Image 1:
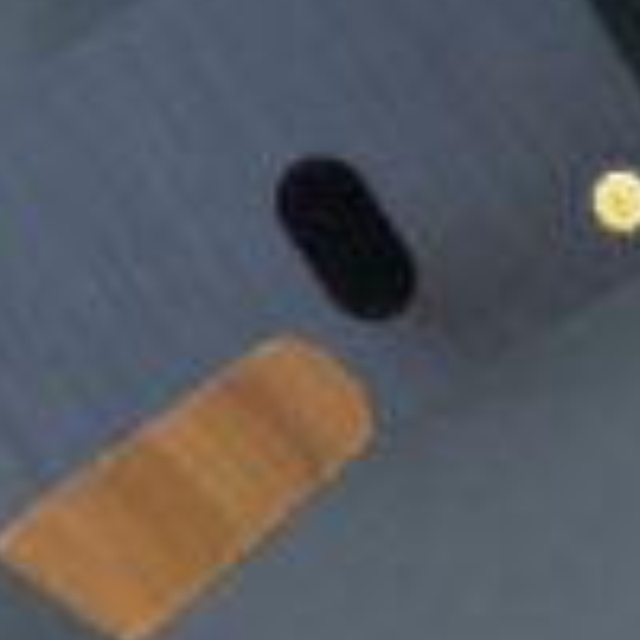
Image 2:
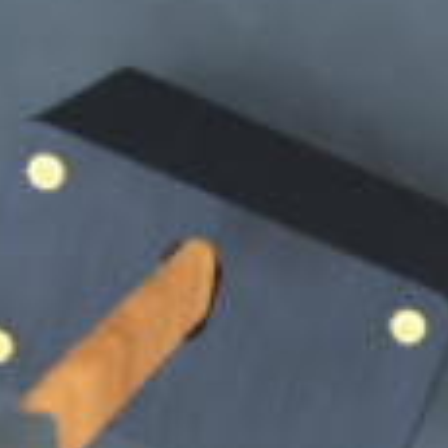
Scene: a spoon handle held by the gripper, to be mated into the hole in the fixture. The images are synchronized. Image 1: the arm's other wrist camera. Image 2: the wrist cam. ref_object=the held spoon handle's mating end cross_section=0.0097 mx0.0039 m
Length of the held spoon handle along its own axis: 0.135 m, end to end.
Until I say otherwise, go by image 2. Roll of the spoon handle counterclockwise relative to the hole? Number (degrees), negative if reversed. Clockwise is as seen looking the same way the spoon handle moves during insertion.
11
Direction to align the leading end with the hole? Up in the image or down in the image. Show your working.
Leading end at (203, 270), hole at (184, 292)
Gap along the axis ≈ 10.5 mm
Pushed straight in, it lands at (227, 246)
Its miss has a component of 46.9 px up in the image
Scale that way ≈ 7.85 px/mm
Offset = 46.9 / 7.85 = 6.0 mm
Answer: down
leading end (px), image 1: (332, 380)
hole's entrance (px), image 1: (346, 239)
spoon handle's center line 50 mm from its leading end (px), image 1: (81, 577)
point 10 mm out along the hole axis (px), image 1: (307, 264)
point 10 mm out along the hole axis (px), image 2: (161, 316)
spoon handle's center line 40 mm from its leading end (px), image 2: (92, 383)
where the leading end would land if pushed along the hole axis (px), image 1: (372, 349)
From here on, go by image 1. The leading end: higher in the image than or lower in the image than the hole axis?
lower
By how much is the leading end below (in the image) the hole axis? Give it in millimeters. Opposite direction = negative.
8.4
